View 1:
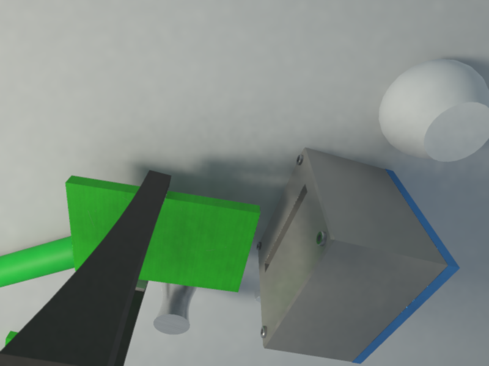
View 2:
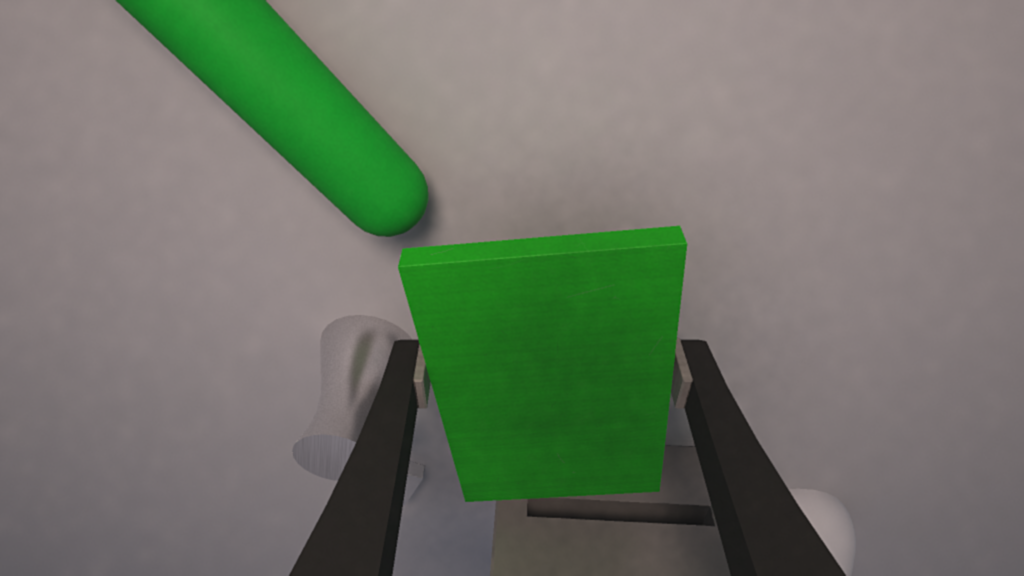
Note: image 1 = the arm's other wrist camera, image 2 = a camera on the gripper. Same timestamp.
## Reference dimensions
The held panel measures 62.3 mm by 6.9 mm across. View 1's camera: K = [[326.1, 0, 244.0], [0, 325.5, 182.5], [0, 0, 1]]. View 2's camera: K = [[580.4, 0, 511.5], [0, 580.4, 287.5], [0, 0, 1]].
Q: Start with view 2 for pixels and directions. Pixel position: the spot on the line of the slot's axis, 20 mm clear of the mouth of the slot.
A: (626, 479)
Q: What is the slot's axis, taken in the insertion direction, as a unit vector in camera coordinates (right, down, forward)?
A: [0.00, 0.75, 0.66]
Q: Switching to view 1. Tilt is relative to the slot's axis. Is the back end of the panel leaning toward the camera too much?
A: No
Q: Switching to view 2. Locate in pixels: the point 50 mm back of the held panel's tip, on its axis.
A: (551, 387)
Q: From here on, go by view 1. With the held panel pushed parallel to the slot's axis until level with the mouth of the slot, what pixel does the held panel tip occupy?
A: (270, 256)
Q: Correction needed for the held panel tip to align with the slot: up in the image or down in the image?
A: up
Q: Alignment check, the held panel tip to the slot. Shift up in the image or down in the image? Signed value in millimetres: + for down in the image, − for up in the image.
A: -15.2
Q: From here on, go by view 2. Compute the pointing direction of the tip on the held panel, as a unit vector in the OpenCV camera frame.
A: [0.10, 0.76, 0.64]
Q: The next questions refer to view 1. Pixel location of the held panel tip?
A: (248, 252)
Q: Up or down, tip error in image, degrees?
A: Up 3.6°
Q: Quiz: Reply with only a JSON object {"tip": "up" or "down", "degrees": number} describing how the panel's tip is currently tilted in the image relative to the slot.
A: {"tip": "up", "degrees": 3.6}
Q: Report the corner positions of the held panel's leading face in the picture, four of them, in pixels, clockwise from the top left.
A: (259, 205), (260, 213), (238, 292), (238, 283)
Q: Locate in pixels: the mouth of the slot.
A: (283, 231)
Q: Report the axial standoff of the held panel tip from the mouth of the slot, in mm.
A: 13.7 mm
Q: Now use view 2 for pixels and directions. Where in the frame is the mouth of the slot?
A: (619, 510)
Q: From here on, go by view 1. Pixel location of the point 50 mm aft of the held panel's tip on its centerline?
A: (160, 239)
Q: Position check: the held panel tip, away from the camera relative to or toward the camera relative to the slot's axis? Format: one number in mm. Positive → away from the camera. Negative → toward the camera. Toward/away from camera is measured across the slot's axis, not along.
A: 13.9
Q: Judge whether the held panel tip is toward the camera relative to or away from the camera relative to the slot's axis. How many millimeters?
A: away, 13.9 mm
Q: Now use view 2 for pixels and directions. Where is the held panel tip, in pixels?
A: (560, 487)
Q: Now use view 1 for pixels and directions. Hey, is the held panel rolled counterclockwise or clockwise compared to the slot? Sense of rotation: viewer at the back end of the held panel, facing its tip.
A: counterclockwise
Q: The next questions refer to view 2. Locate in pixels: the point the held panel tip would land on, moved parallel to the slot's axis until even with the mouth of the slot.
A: (558, 508)
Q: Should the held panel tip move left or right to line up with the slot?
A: right
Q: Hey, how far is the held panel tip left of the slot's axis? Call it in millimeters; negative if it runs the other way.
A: 20.1
